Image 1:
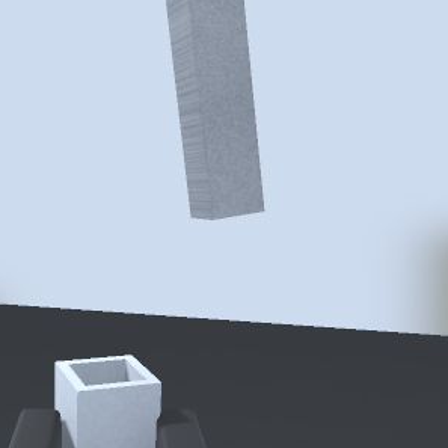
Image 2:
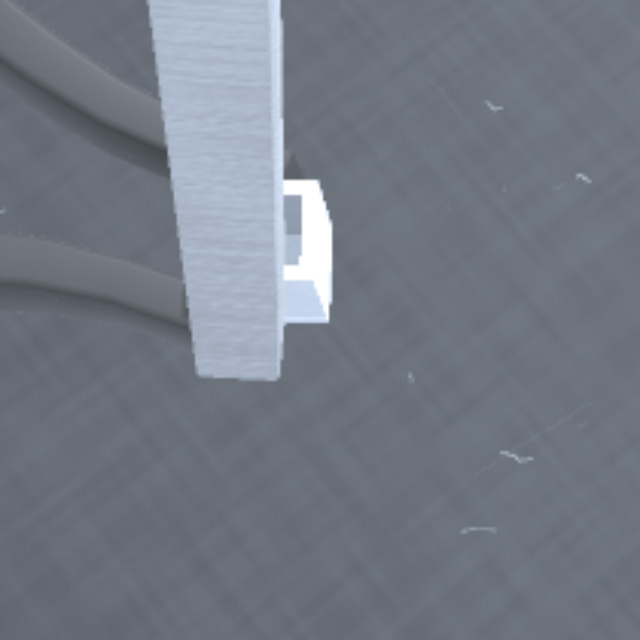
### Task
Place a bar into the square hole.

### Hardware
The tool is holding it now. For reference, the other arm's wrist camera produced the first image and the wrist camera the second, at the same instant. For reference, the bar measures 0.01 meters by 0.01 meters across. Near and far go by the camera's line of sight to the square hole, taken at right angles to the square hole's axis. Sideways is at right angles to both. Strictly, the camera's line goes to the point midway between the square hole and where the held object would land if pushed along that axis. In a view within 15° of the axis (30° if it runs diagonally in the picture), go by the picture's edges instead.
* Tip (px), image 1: (226, 214)
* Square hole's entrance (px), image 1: (106, 371)
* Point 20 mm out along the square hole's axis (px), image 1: (109, 257)
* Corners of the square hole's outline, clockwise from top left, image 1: (68, 364), (125, 359), (146, 379), (85, 385)
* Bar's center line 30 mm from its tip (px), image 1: (207, 37)
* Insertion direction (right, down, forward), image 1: [-0.02, 0.97, 0.23]
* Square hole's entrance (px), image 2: (263, 229)
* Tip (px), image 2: (241, 339)
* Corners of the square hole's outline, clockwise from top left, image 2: (227, 193), (303, 193), (300, 266), (222, 266)
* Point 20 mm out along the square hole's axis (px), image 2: (244, 183)
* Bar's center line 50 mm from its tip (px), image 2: (228, 153)
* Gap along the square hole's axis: 26.5 mm
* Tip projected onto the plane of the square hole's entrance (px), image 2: (268, 387)
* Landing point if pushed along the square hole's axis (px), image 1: (218, 357)
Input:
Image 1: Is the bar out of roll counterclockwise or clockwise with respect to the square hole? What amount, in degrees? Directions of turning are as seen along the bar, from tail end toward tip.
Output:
Clockwise, 1.7°
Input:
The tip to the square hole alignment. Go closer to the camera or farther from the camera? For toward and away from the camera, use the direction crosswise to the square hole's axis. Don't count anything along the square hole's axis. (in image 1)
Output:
Closer
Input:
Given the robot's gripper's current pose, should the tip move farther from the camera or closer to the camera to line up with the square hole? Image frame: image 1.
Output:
Closer
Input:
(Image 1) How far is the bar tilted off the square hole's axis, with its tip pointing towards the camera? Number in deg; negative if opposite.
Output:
2.3
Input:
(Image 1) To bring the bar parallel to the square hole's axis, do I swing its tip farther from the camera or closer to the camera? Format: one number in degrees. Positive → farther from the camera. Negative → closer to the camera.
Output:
2.3
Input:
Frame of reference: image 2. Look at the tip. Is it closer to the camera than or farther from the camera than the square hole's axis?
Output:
Closer
